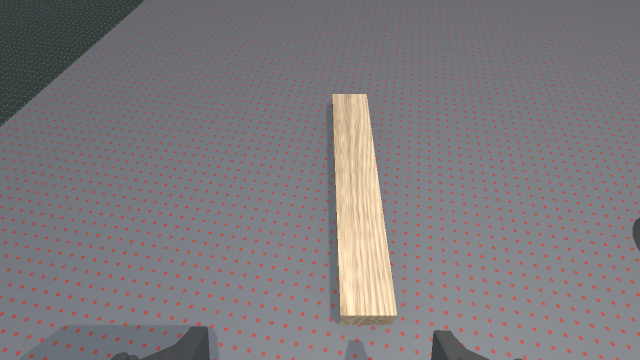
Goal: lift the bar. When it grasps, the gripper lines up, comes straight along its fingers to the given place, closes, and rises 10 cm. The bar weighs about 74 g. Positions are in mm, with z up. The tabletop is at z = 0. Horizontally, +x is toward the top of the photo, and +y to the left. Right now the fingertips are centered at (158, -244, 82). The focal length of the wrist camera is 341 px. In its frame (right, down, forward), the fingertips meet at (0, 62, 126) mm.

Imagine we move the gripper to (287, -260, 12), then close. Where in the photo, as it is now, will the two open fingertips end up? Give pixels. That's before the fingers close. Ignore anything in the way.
(287, 186) and (394, 187)

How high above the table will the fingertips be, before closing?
12 mm

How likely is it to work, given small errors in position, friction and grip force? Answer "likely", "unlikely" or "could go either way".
likely

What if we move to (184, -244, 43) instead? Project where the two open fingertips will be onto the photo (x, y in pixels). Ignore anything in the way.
(239, 308) and (400, 311)

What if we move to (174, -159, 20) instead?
(86, 341) and (237, 343)

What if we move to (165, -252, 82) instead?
(233, 326) and (448, 329)

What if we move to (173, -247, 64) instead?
(234, 319) and (420, 322)

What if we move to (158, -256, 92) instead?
(235, 339) and (472, 343)
